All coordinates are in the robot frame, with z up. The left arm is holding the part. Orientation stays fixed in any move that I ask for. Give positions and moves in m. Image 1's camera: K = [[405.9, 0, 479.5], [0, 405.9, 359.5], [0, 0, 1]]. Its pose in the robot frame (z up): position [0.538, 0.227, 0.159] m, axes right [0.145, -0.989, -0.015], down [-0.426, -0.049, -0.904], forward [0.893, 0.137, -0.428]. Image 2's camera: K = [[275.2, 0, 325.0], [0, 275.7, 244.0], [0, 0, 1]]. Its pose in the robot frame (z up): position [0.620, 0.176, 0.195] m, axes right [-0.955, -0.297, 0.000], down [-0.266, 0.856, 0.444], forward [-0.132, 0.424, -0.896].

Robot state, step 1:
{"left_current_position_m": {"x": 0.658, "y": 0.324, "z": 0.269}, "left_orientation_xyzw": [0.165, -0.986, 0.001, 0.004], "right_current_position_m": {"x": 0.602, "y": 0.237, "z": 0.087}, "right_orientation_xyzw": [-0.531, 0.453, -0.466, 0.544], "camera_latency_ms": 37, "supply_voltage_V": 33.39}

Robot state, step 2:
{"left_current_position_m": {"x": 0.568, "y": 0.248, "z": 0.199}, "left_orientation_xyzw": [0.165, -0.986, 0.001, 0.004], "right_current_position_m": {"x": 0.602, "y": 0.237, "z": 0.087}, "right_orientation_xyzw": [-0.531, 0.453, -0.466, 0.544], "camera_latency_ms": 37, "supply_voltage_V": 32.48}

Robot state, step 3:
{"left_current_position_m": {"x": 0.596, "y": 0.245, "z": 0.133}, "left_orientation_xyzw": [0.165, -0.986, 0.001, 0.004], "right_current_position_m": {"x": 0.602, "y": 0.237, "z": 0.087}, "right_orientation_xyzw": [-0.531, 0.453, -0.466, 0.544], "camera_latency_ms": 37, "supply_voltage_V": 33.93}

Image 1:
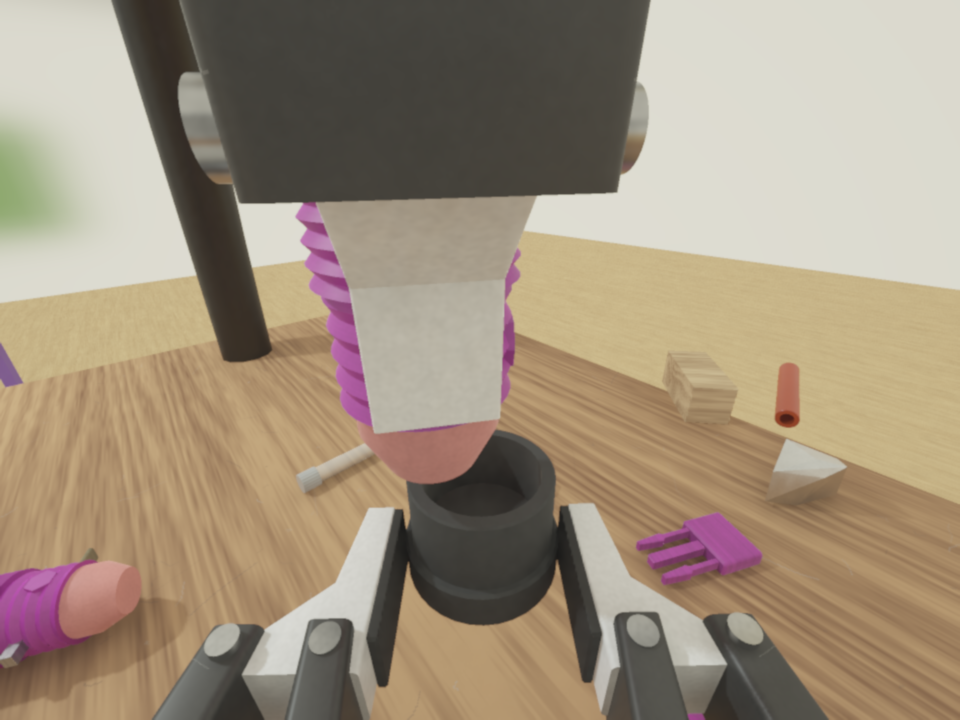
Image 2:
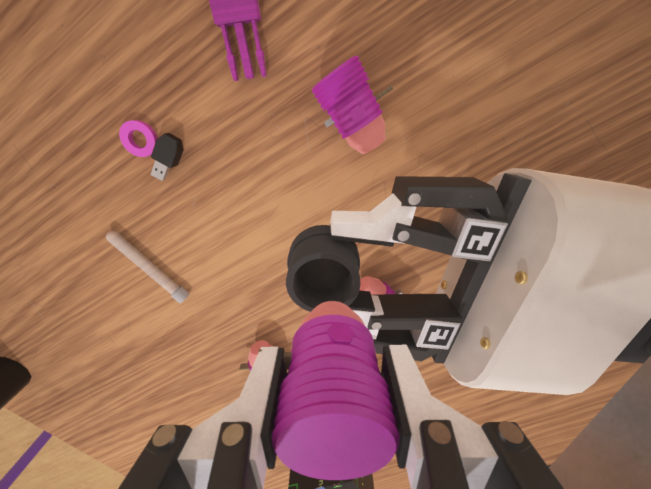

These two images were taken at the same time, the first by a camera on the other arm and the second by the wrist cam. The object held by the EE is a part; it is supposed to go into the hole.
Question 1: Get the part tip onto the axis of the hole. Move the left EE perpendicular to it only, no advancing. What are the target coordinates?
{"x": 0.602, "y": 0.237, "z": 0.133}
